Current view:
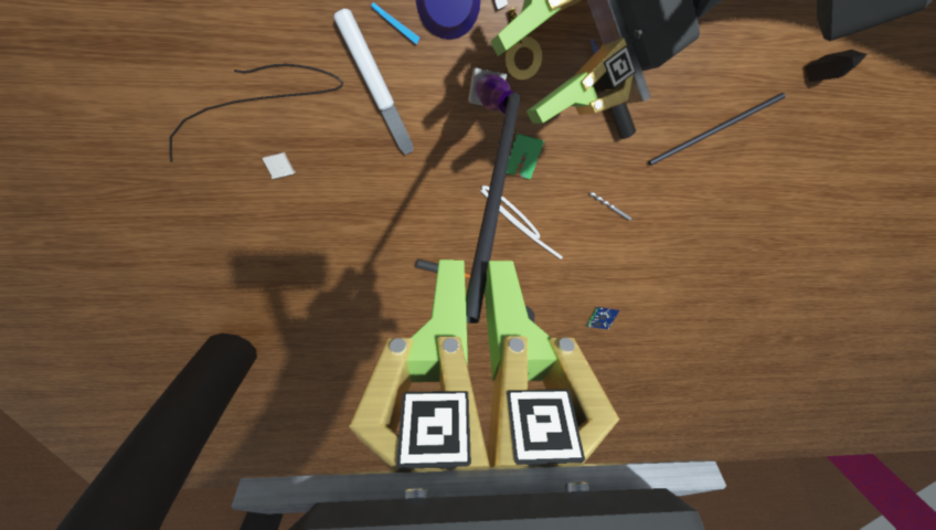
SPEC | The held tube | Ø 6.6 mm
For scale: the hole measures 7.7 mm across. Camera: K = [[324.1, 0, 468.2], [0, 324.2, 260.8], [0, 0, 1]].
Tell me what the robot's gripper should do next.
Tilt the held tube's back end 13.8° to the right and 25.4° toward the top of the picture, pivoting on its tip. Shift the held tube 0.0015 m to the left and 0.0035 m toward the bottom of the picture. Then push it straight in.
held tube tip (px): (514, 98)
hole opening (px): (508, 102)
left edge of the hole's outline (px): (502, 102)
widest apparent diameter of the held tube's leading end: 11 px
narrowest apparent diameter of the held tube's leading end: 11 px
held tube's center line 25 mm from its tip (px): (509, 123)
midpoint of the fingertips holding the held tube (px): (474, 275)
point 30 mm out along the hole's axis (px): (518, 109)
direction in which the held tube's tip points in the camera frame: [0.19, -0.83, 0.53]
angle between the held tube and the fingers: 15.1°
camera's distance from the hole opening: 22.4 cm
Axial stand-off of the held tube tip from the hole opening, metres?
Hard to tell from nearly end-on: probably 0.0060 to 0.0290 m. A side view would settle it.
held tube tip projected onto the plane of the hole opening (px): (511, 96)
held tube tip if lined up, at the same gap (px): (511, 104)
